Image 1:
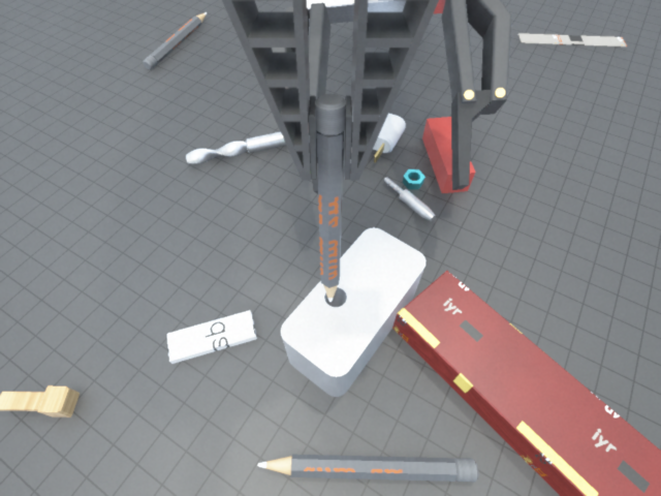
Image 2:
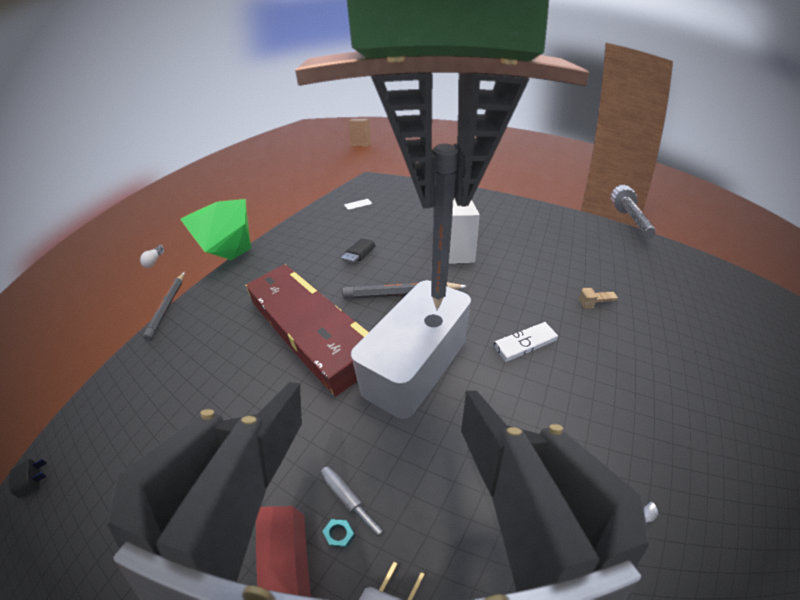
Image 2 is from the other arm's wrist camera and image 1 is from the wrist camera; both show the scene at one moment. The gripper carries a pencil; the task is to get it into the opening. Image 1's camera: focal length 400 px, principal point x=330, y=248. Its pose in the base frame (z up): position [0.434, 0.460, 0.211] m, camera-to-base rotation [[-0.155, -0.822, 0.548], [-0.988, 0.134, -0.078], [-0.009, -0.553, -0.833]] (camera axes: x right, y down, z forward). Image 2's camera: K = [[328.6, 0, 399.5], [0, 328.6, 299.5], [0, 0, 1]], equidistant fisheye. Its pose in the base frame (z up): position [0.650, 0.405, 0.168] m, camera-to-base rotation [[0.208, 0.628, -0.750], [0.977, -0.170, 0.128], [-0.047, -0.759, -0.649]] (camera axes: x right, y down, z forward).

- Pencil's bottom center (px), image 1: x=330, y=300
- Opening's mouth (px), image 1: x=335, y=297
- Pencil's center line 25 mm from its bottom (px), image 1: x=330, y=265
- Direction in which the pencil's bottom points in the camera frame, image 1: [0.00, 0.69, 0.72]
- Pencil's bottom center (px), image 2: x=437, y=310
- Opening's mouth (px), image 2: x=433, y=320
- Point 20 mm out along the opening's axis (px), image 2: x=434, y=293
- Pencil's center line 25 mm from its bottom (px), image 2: x=439, y=281
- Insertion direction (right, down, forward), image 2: [0.05, 0.76, 0.65]
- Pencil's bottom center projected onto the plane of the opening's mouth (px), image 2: x=436, y=315
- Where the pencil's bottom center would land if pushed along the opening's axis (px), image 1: x=330, y=304
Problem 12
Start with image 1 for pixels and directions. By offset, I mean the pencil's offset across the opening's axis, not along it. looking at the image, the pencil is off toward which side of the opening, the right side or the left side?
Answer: the left side
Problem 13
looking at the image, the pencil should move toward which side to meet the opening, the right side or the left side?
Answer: the right side
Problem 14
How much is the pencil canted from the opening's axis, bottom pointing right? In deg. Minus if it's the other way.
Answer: -1
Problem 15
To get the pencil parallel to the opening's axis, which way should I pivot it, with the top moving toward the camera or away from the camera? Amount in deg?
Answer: 10° toward
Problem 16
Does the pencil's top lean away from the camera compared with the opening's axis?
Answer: Yes
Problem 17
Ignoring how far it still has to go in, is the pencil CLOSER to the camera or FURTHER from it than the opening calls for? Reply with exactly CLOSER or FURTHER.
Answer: CLOSER
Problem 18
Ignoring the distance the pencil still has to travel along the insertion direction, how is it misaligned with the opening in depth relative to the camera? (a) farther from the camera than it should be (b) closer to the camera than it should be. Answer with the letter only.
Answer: b
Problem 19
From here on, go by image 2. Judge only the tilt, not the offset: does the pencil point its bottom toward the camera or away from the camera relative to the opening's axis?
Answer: Away
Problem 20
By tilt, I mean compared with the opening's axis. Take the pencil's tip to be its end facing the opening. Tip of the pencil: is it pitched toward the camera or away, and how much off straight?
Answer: Away, 10°
